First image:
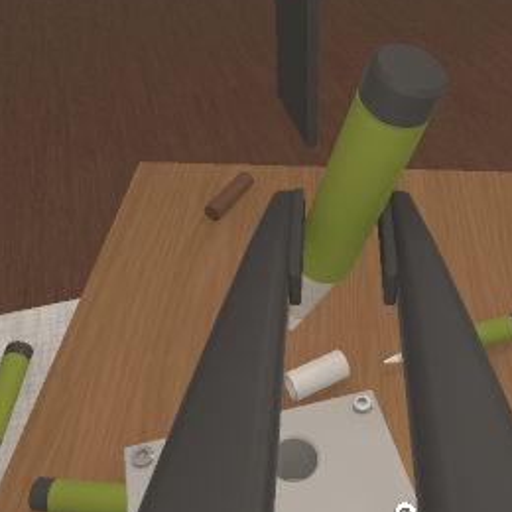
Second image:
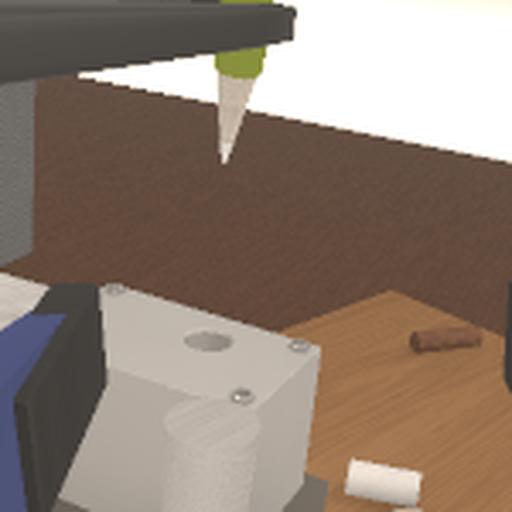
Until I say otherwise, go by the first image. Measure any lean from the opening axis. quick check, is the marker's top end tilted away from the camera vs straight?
no
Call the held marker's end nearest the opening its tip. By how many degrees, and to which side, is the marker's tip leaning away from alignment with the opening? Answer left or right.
14 degrees, left
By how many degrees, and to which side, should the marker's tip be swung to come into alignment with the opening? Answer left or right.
14 degrees, right
